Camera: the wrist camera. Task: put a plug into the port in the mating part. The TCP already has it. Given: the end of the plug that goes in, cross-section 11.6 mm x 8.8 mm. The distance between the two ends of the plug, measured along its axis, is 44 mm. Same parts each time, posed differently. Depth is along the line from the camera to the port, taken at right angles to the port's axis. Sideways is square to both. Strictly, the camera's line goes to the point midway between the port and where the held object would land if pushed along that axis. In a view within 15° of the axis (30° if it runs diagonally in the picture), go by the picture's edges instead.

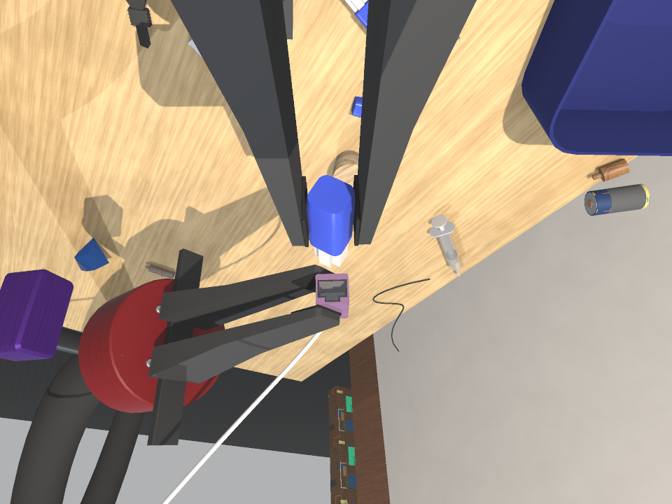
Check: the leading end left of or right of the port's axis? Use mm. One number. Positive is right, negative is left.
-0.1
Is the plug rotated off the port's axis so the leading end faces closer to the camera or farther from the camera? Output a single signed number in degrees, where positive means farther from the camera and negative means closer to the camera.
1
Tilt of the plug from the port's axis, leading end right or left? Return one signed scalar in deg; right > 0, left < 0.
-1
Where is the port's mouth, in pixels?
(332, 288)
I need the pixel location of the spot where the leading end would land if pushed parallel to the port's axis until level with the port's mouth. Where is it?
(331, 278)
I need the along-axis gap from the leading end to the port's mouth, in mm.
25.8

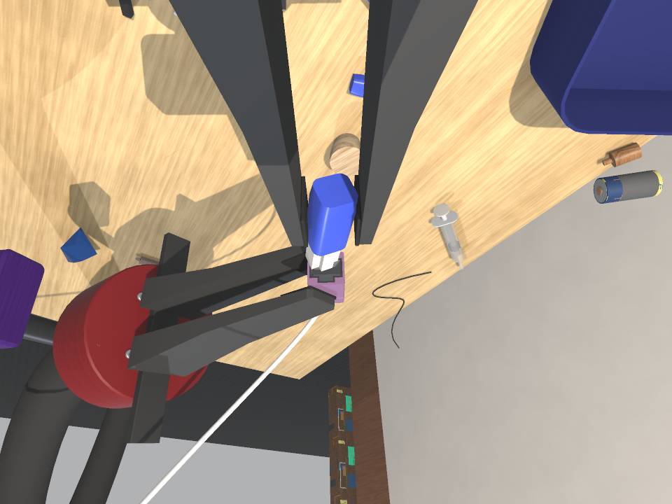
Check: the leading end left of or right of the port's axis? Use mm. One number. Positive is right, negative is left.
-1.5
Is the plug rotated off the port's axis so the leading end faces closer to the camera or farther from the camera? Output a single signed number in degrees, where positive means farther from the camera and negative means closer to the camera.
-3
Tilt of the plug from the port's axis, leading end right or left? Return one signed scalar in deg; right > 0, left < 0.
-8
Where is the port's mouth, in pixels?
(325, 268)
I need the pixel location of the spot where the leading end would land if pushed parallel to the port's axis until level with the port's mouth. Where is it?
(321, 263)
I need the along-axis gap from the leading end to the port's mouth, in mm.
4.5

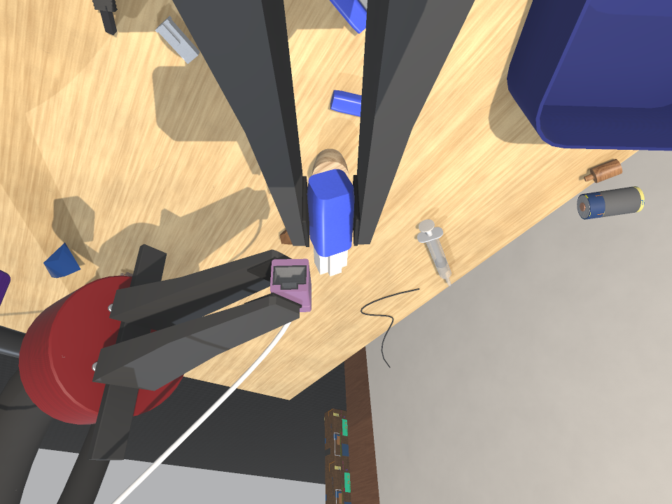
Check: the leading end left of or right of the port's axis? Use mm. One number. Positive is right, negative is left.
17.1
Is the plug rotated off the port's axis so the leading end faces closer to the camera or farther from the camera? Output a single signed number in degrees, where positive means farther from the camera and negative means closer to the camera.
-7
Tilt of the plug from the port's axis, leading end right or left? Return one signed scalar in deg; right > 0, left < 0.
-2
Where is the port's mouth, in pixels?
(289, 275)
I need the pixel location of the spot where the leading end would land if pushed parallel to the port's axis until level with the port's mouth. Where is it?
(330, 268)
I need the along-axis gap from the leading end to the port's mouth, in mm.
4.1

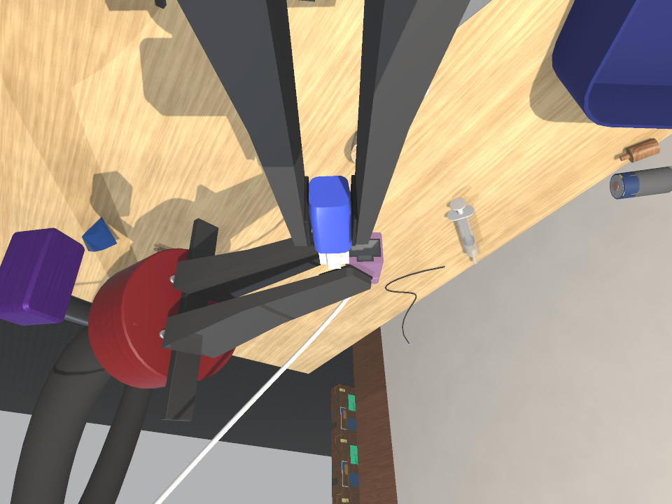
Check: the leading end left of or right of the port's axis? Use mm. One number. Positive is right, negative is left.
-12.3
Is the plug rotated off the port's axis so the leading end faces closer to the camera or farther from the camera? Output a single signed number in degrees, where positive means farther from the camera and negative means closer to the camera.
-2
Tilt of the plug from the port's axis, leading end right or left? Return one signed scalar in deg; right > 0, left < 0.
2
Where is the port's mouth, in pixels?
(364, 247)
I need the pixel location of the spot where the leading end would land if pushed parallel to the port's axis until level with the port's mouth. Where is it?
(334, 262)
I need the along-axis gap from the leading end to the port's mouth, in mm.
5.1

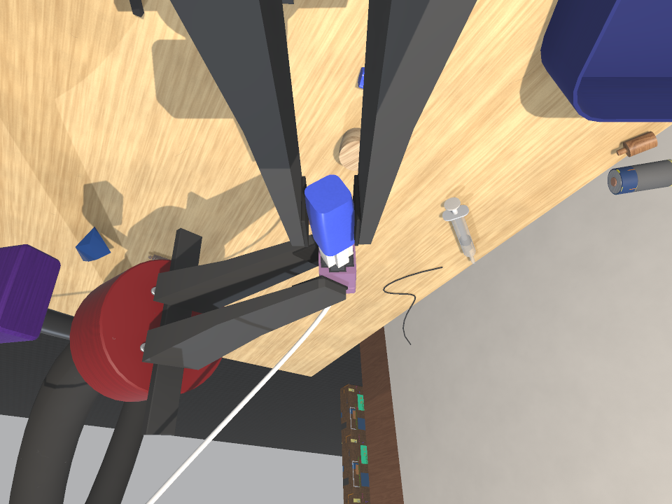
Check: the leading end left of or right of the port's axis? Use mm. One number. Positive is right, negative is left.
0.0
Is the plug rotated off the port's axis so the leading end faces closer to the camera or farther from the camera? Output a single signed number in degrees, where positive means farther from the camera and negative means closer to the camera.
0
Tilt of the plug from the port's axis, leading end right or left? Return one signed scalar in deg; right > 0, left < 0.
2
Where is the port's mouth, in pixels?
(337, 257)
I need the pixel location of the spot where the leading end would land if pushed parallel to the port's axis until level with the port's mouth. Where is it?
(337, 257)
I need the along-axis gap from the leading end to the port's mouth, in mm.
2.4

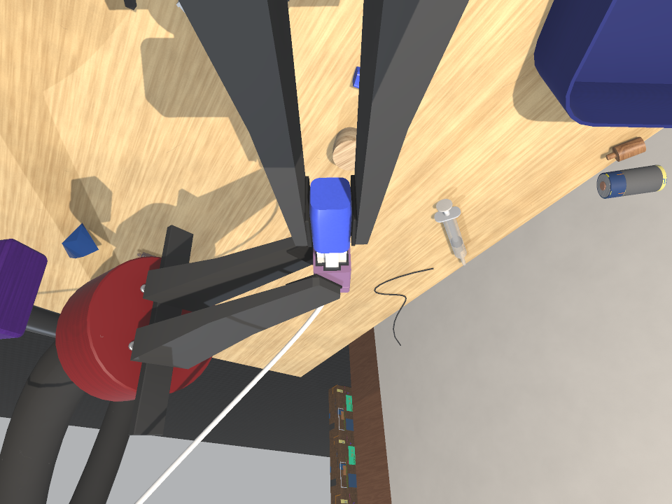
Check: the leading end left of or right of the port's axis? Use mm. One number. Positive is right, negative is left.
0.0
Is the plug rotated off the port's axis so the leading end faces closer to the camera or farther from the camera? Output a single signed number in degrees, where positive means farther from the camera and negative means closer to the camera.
0
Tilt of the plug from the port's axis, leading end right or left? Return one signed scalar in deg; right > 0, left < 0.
0
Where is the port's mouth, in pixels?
(331, 256)
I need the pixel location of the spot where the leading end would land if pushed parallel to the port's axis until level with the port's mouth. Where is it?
(331, 256)
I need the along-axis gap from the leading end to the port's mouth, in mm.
0.8

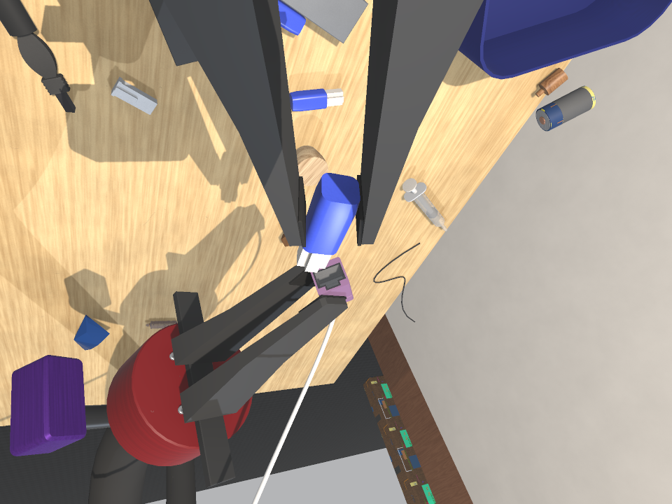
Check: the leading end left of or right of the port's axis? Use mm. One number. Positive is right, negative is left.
-4.9
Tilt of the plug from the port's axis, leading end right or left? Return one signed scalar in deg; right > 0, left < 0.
-24
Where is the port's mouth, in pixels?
(329, 275)
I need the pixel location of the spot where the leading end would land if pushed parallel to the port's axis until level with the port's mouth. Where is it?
(321, 283)
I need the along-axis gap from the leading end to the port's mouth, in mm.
26.4

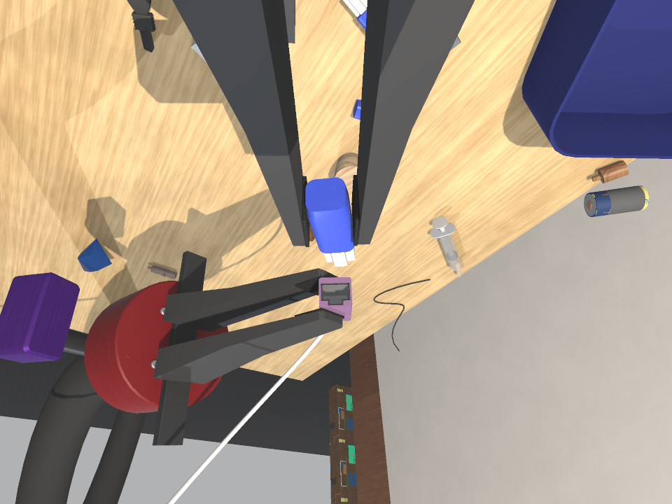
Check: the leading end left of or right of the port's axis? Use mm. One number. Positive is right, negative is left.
2.4
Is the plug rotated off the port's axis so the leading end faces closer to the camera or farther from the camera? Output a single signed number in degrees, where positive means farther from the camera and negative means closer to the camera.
1
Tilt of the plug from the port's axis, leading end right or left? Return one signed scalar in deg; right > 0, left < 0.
7
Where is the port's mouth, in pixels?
(335, 291)
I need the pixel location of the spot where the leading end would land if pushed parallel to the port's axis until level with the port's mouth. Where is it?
(340, 281)
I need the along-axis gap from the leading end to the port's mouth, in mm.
29.7
